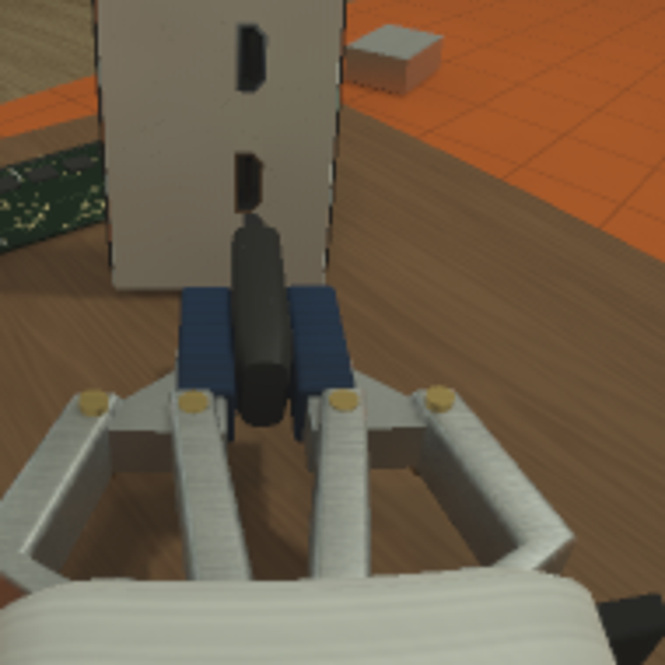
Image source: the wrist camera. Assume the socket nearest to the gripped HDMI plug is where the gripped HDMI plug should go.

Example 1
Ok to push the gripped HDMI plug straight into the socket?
Yes. It's lined up and straight, so slide it straight in.

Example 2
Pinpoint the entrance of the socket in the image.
[248, 183]

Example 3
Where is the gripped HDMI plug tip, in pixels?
[253, 241]

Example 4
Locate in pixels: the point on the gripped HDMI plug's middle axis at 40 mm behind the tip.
[261, 365]

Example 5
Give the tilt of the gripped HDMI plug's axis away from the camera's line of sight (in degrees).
32°

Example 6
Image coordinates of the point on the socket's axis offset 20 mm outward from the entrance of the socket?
[252, 225]

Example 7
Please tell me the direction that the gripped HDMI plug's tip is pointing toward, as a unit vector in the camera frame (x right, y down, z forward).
[0.00, -0.47, 0.88]

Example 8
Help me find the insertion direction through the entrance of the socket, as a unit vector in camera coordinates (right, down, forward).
[0.00, -0.47, 0.88]

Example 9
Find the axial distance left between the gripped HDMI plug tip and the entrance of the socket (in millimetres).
27 mm

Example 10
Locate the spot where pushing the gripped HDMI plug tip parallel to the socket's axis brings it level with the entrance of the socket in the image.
[248, 182]

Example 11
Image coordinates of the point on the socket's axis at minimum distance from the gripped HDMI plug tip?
[253, 242]
